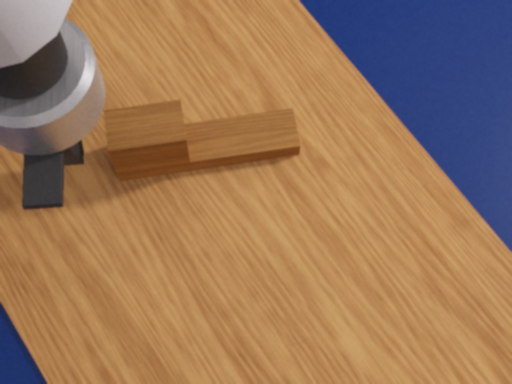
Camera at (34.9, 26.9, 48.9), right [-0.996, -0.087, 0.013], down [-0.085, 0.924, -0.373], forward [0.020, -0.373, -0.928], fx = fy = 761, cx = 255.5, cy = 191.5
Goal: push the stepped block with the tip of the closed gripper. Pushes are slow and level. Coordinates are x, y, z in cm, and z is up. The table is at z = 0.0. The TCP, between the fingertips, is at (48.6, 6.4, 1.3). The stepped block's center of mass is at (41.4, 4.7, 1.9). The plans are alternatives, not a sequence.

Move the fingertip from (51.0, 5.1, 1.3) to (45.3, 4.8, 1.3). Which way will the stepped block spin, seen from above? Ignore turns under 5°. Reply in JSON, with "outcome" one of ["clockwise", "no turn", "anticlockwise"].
{"outcome": "no turn"}

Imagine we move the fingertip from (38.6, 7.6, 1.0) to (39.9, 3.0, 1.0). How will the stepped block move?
It slides, and turns counterclockwise by about 35° (seen from above).

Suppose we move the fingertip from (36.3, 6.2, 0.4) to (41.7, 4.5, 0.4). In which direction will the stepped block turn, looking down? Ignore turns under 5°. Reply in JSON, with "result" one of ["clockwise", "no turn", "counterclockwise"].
{"result": "counterclockwise"}

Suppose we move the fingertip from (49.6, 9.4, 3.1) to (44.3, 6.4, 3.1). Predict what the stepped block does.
It slides along with almost no turn.

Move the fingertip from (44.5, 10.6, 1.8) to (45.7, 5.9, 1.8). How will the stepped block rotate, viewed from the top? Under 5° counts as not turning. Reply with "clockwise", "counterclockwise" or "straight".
clockwise

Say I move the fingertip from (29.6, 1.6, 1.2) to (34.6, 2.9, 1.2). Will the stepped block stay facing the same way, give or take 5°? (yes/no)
yes

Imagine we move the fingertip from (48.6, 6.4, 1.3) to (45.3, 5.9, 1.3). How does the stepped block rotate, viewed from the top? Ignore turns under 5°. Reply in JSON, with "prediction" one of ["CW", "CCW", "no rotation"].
{"prediction": "no rotation"}

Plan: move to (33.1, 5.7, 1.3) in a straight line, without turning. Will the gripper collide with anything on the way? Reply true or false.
true

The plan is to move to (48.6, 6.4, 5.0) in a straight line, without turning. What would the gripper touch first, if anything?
Nothing

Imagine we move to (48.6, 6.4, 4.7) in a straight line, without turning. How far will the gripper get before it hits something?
All the way

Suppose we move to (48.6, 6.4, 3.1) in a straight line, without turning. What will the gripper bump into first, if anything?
Nothing
